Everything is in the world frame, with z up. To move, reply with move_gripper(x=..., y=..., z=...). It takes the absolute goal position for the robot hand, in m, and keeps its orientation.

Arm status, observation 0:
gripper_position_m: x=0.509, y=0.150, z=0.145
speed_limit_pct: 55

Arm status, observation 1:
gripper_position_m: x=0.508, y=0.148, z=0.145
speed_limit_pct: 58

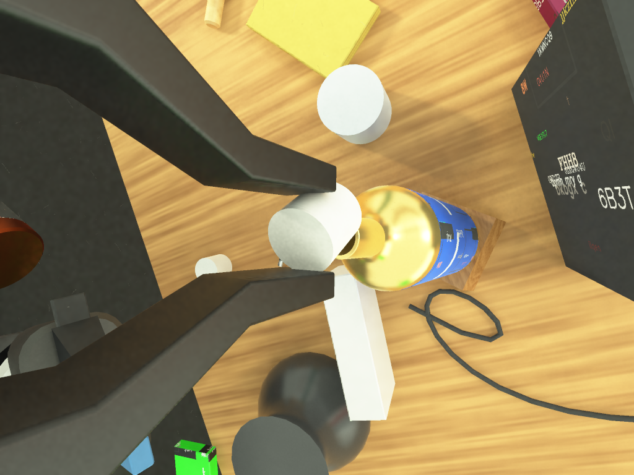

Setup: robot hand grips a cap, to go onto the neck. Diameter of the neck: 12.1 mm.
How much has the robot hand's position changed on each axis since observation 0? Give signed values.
x=-0.001, y=-0.002, z=0.000

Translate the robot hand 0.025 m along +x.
move_gripper(x=0.533, y=0.148, z=0.145)
